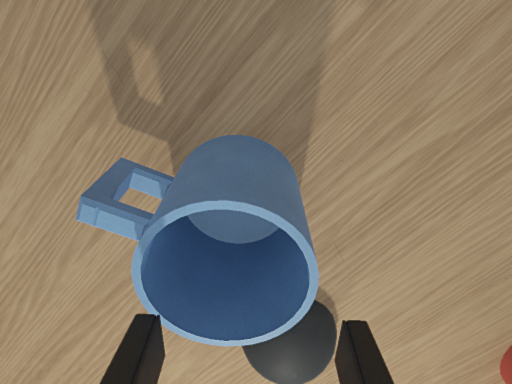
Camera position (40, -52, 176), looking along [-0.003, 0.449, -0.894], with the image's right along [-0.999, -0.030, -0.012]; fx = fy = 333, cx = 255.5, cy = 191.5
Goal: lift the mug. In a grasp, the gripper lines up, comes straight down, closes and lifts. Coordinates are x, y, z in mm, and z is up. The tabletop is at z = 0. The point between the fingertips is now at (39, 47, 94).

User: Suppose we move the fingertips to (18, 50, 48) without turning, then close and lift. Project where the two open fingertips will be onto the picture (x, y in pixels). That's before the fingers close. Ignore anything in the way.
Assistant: (234, 261) and (362, 265)

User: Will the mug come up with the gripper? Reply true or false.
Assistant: true

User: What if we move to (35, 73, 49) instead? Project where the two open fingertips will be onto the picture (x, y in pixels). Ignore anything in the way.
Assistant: (199, 297) and (320, 300)

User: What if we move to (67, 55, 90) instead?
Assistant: (95, 338) and (259, 343)

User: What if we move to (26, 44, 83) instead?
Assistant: (206, 306) and (369, 311)

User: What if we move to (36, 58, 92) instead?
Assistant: (178, 349) and (343, 354)

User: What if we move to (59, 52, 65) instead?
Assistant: (137, 286) and (278, 291)

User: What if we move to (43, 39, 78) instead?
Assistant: (164, 285) and (324, 290)
